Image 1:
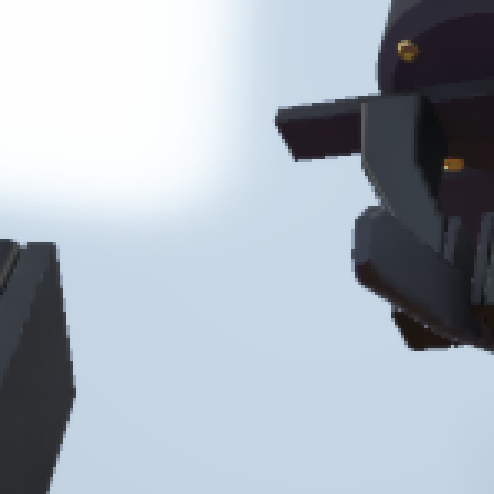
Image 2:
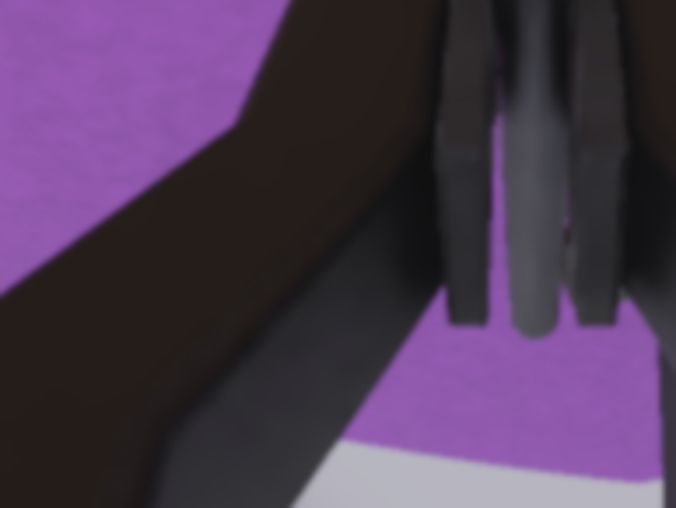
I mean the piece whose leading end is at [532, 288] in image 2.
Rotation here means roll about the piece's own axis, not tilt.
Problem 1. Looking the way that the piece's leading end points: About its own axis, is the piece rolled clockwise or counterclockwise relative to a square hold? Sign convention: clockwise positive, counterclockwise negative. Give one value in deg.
-4
